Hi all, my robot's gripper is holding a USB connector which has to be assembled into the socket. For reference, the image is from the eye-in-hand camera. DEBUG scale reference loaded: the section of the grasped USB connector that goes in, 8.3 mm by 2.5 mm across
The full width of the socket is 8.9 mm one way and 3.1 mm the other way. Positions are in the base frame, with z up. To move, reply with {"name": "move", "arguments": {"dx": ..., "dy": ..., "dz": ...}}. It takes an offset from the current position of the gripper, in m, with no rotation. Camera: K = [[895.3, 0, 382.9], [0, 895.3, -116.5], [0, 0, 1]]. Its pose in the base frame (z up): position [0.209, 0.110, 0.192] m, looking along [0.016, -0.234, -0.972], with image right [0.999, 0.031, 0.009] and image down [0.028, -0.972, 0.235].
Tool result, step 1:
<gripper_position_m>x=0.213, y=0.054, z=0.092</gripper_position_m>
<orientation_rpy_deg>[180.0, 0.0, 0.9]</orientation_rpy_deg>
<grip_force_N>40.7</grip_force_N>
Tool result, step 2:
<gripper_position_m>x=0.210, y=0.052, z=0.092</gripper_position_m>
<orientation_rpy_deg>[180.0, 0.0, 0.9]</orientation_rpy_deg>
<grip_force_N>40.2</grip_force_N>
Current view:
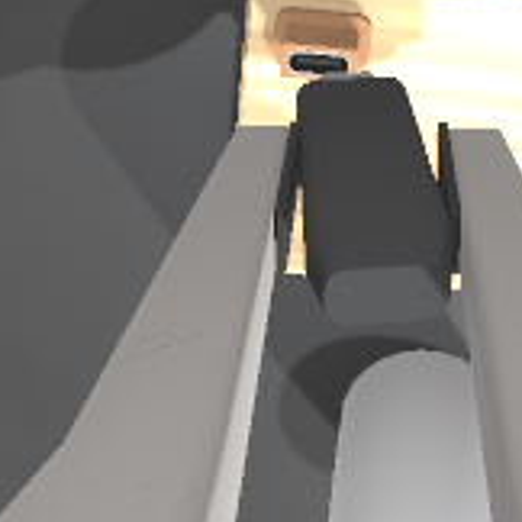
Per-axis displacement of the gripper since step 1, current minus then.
x=-0.003, y=-0.002, z=0.000
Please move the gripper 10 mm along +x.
{"name": "move", "arguments": {"dx": 0.010, "dy": 0.000, "dz": 0.000}}
